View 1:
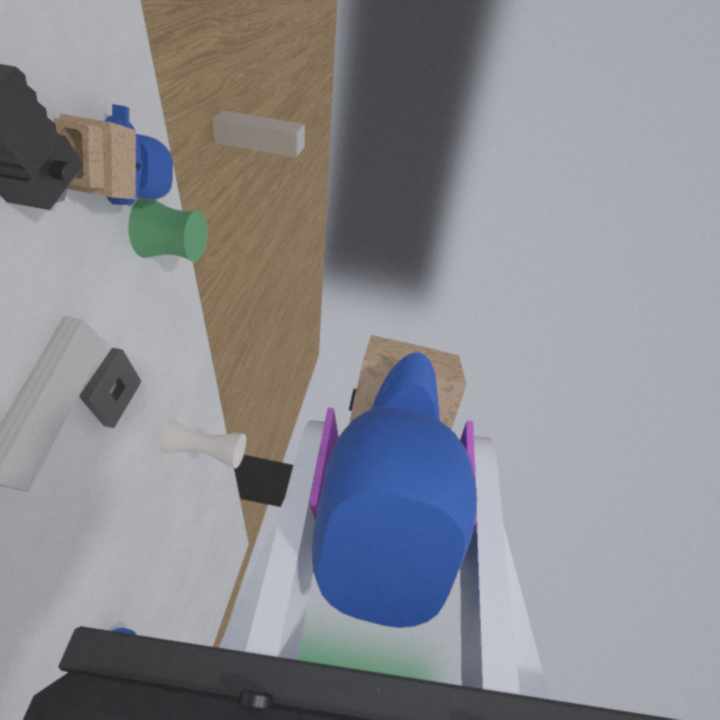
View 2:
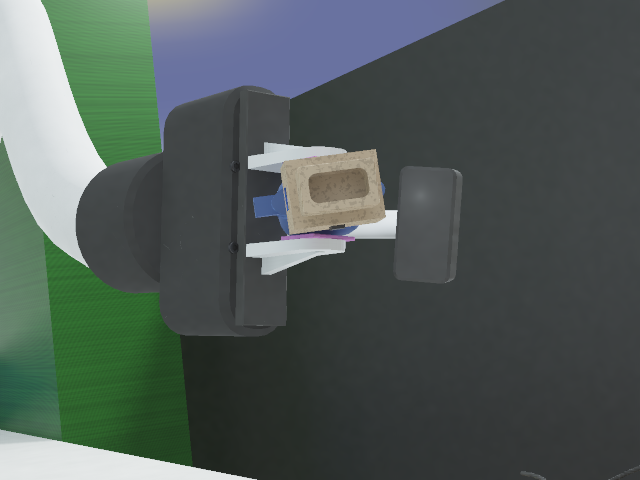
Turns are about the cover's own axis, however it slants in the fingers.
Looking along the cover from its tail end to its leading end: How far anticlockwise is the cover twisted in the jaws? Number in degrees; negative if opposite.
-9

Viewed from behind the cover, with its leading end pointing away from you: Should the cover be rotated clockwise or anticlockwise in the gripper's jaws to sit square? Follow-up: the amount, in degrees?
9° anticlockwise

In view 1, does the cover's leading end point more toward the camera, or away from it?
Away

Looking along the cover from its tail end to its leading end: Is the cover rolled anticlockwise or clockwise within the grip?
Clockwise

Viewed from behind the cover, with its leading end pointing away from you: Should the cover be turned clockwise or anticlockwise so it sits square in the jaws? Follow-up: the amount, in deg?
9° anticlockwise
